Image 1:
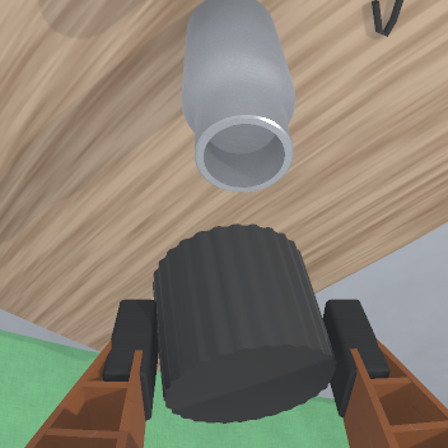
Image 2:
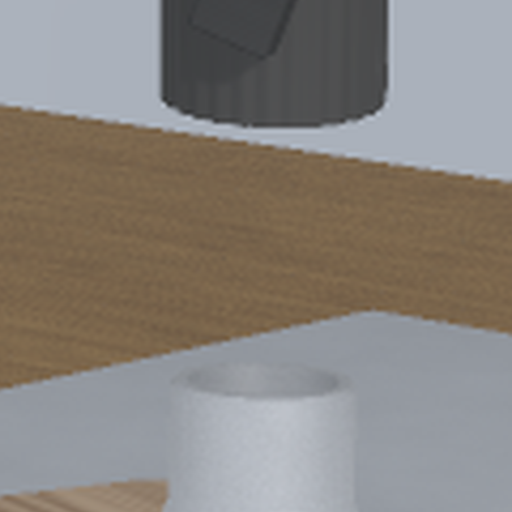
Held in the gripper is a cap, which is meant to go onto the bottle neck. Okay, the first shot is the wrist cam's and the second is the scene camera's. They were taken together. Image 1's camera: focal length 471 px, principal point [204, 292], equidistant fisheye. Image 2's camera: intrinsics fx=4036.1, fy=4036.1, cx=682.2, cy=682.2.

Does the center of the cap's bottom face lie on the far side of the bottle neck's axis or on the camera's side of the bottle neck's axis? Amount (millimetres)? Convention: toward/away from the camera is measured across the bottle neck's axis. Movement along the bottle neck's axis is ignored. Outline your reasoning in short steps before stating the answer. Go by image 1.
Image 1: leading end at [228, 277], bottle neck at [244, 157]
Image 2: leading end at [273, 97], bottle neck at [263, 380]
Let g be the gap along the axis, d the offset away from image 1's camera, and s the offset to the right in image 1
s ≈ -6.5 mm
In image 1 it looks 29.0 mm out along the axis: 0.62 g + 0.78 d + 0.03 s = 29.0
In image 2 it looks 47.0 mm out along the axis: 0.98 g + 0.03 d - 0.2 s = 47.0
Solving: g = 46.6 mm, d = 0.4 mm
Answer: Far side, 0.4 mm
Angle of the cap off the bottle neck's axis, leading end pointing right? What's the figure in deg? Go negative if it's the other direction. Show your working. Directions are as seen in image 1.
Leading end at [228, 277]
30 mm back along its center line: [251, 387]
If it were straight, that would be at [232, 390]
The difference has a component of 19.2 px right
At about 4.68 px/mm, that's 19.2 / 4.68 = 4.1 mm
Its back end leans asin(4.1 / 30) = 8° that way, so its leading end points left
Answer: -8
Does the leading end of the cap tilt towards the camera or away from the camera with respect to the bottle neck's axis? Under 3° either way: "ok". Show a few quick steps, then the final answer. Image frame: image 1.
Leading end at [228, 277]
30 mm back along its center line: [251, 387]
If it were straight, that would be at [232, 390]
The difference has a component of 0.4 px towards the camera
At about 1.86 px/mm, that's 0.4 / 1.86 = 0.2 mm
Its back end leans asin(0.2 / 30) = 0° that way
Answer: ok
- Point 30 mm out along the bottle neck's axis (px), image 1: [250, 226]
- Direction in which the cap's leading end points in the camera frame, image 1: [-0.14, -0.80, 0.59]
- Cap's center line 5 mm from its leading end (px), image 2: [273, 68]
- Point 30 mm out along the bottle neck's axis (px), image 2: [267, 202]
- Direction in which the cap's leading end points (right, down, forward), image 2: [-0.05, 0.91, 0.40]
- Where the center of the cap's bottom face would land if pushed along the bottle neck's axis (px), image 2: [267, 372]
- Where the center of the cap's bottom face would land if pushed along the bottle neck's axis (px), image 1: [223, 159]
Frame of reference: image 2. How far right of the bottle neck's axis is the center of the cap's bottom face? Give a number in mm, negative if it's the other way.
0.6
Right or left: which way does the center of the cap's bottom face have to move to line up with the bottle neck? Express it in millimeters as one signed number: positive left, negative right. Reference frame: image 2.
0.6
